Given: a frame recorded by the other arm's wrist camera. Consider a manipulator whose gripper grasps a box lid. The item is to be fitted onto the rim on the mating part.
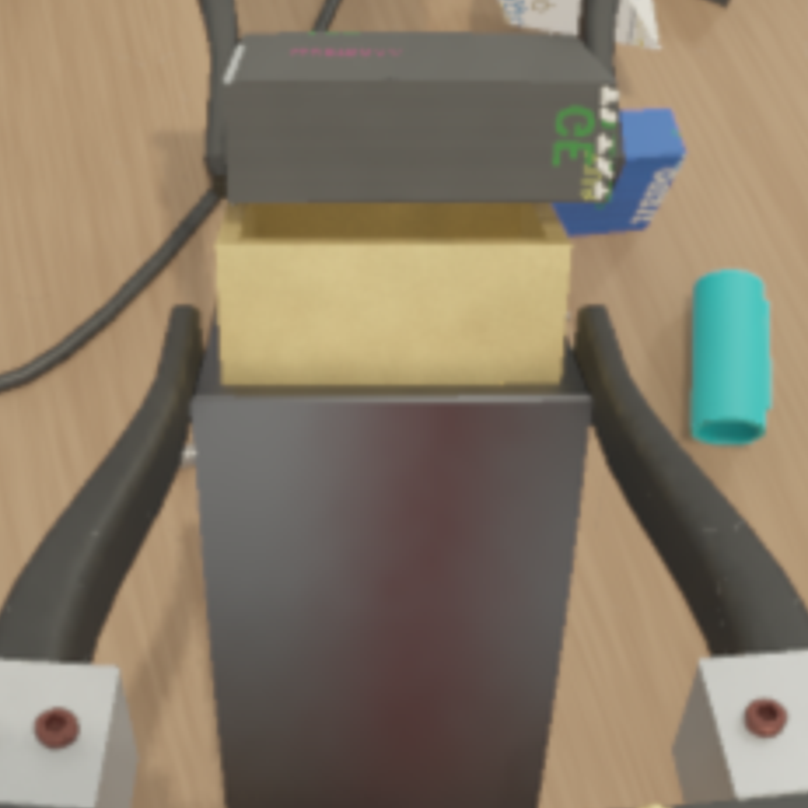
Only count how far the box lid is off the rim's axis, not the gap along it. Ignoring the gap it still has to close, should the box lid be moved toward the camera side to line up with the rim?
Yes
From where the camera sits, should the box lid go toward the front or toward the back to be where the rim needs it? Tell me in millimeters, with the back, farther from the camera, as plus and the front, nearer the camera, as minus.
-5.5 mm
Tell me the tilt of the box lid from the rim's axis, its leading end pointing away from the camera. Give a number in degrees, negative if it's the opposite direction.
0.4
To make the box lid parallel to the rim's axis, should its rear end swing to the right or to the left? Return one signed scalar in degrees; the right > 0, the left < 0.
0.2
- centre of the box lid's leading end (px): [414, 167]
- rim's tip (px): [390, 209]
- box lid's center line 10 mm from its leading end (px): [415, 98]
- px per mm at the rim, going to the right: 7.3
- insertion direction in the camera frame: [0.00, 0.93, 0.37]
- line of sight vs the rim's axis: 70.3°
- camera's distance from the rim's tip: 16.1 cm
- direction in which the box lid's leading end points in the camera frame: [0.00, 0.93, 0.38]
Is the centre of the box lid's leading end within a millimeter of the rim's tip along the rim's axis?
no
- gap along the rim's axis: 4.4 mm
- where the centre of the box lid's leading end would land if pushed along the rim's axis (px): [413, 196]
